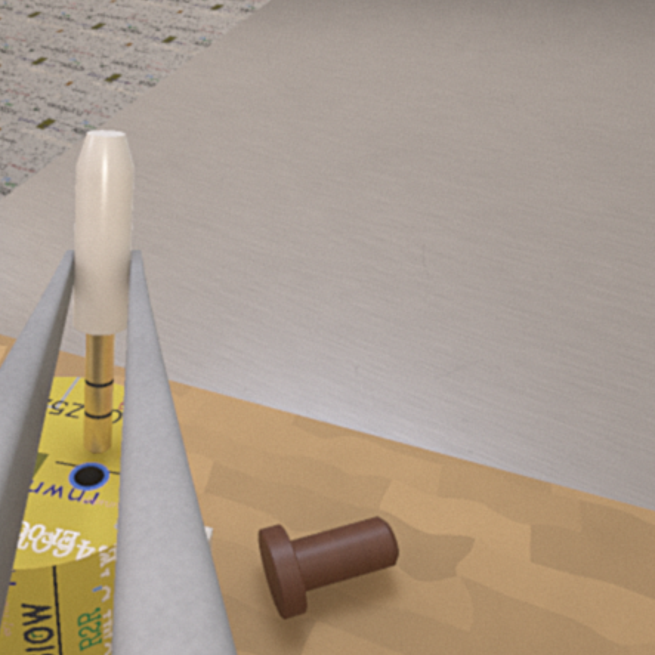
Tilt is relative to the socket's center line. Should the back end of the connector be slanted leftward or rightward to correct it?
It should be slanted leftward.
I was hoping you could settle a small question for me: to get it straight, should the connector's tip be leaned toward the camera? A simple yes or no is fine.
No
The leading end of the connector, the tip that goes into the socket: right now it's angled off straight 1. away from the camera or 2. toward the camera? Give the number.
2
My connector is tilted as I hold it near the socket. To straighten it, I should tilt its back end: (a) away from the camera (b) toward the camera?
b
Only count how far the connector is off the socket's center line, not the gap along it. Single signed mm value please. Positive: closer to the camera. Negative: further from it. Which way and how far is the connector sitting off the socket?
-7.0
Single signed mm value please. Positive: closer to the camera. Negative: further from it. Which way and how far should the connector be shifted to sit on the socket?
7.0
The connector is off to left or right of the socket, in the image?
Right
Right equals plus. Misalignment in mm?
2.1 mm
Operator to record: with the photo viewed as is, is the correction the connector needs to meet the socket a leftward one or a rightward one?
Leftward
